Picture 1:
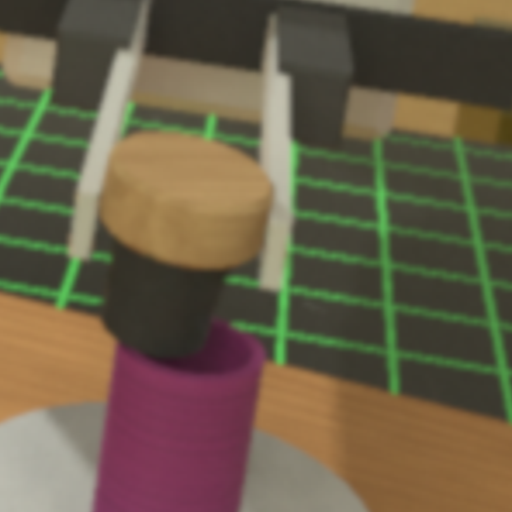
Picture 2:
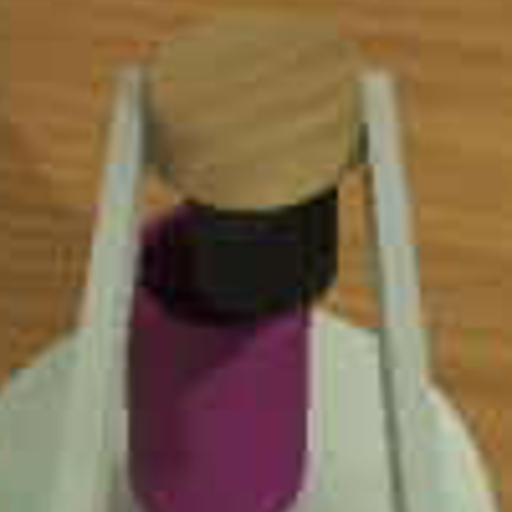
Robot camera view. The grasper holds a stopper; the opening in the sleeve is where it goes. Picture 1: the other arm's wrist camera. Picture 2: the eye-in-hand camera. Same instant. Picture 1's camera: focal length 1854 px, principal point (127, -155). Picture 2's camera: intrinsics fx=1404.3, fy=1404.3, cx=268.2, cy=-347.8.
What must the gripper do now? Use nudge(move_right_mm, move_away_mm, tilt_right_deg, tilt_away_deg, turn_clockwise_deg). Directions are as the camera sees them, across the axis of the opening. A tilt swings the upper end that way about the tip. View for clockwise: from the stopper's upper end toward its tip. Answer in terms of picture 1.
nudge(5.7, -1.3, -5, 4, 0)
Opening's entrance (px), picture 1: (191, 344)
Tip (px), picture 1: (152, 327)
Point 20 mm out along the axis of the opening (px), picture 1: (211, 214)
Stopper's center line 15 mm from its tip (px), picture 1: (176, 235)
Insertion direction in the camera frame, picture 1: [-0.13, 0.97, 0.19]
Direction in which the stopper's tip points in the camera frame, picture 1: [-0.22, 0.94, 0.25]
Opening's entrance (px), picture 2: (218, 265)
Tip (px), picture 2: (269, 267)
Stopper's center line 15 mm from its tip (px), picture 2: (258, 152)
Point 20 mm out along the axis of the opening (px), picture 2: (218, 118)
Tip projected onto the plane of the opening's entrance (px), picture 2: (269, 275)
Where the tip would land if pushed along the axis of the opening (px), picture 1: (151, 334)
